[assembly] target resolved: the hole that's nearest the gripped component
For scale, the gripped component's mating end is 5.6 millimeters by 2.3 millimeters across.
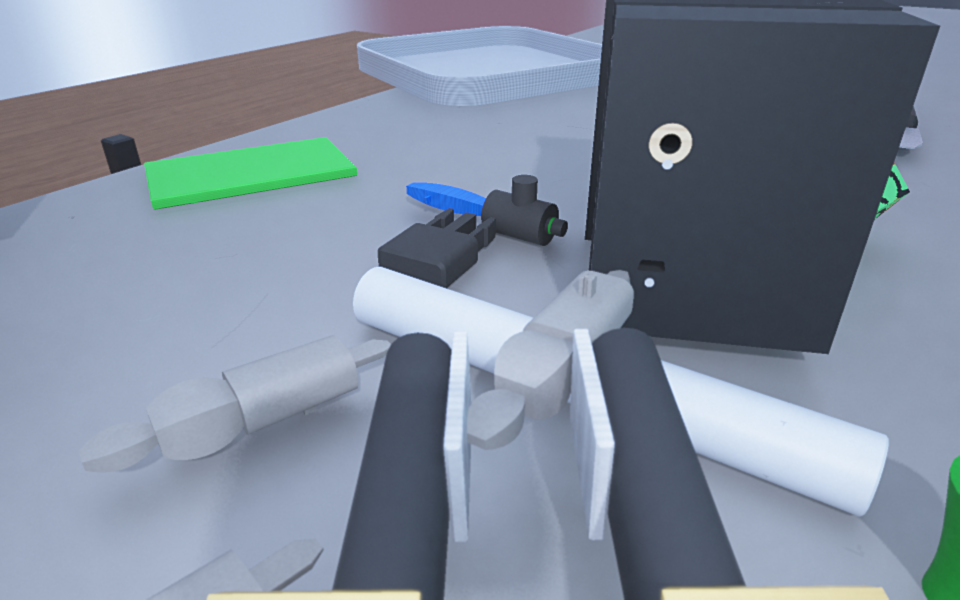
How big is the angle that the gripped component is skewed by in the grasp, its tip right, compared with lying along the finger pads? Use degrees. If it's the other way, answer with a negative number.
+31
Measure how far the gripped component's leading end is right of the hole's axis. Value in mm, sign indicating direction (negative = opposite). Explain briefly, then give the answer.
Tip at (623, 272), hole at (651, 265)
Gap along the axis ≈ 0.8 mm
Pushed straight in, it lands at (623, 271)
Its miss has a component of 28.6 px left
Scale that way ≈ 4.46 px/mm
Offset = 28.6 / 4.46 = 6.4 mm
=> -6.4
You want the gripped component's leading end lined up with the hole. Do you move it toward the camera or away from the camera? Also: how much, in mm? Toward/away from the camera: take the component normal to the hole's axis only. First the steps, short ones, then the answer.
Tip at (623, 272), hole at (651, 265)
Gap along the axis ≈ 0.8 mm
Pushed straight in, it lands at (623, 271)
Its miss has a component of 3.8 px away from the camera
Scale that way ≈ 3.83 px/mm
Offset = 3.8 / 3.83 = 1.0 mm
=> toward, 1.0 mm
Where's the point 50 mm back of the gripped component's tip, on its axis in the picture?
(519, 390)
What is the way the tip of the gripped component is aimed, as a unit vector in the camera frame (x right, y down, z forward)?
[0.52, -0.44, 0.73]
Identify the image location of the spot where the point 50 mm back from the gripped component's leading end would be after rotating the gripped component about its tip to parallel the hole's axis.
(624, 415)
